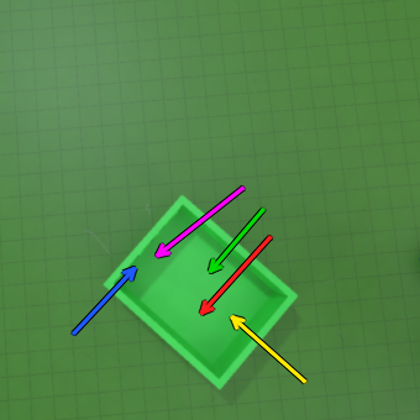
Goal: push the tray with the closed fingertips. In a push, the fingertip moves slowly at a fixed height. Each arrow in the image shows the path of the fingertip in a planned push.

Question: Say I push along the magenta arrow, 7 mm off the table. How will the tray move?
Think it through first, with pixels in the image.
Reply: The push goes from (242, 188) to (157, 255).
In the image, it goes mostly left.
The center of mass is at (197, 287).
The push's line passes above the center of mass.
Pushing left, above the center of mass, turns it counterclockwise.
Answer: It slides, and turns counterclockwise by about 45° (seen from above).
